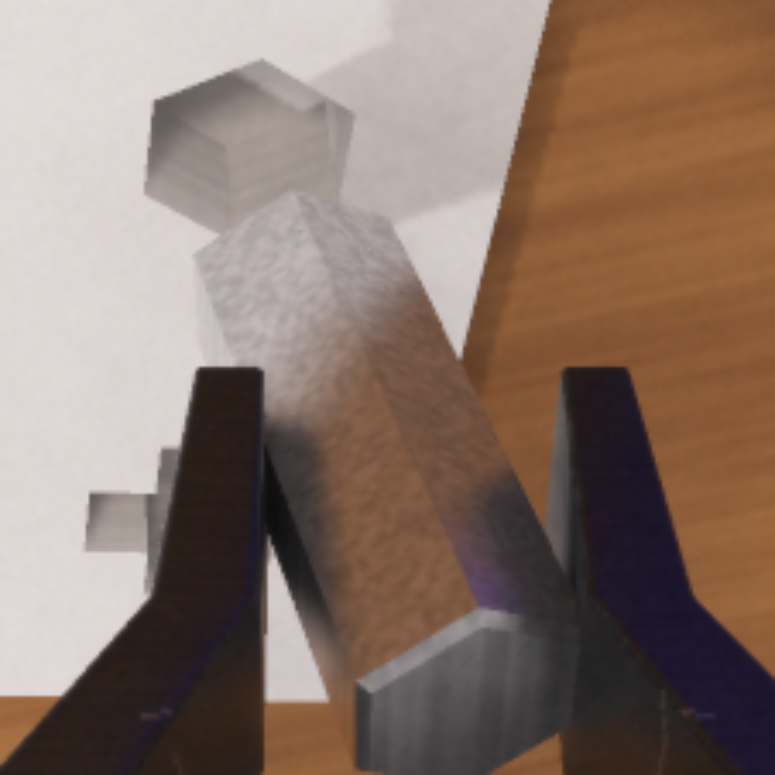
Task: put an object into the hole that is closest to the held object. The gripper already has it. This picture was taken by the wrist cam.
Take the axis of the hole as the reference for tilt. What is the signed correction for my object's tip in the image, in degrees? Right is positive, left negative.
11°
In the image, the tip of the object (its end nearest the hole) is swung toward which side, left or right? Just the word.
left
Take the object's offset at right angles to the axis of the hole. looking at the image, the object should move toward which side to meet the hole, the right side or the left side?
the left side
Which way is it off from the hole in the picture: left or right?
Right
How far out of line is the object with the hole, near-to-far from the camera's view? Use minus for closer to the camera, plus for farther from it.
+3.4 mm
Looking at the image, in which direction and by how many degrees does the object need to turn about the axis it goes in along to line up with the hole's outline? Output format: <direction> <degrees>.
clockwise 8
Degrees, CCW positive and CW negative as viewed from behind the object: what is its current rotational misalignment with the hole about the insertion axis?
8°
